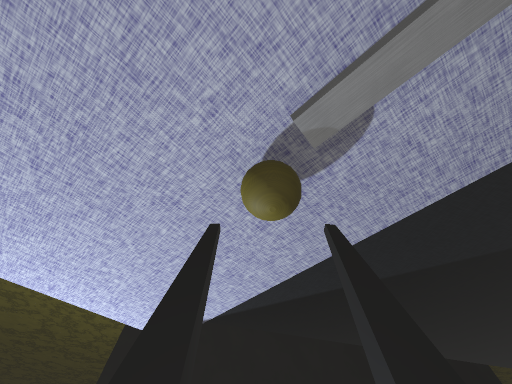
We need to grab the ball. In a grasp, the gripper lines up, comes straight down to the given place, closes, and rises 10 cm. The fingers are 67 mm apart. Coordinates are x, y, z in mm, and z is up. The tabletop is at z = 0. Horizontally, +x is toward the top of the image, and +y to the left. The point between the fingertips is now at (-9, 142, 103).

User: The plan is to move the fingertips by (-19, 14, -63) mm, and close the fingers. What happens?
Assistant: A finger hits the ball on the way in.

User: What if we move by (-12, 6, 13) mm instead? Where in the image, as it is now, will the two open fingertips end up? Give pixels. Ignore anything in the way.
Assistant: (208, 254) and (316, 255)

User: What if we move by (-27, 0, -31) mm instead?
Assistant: (228, 223) and (308, 224)
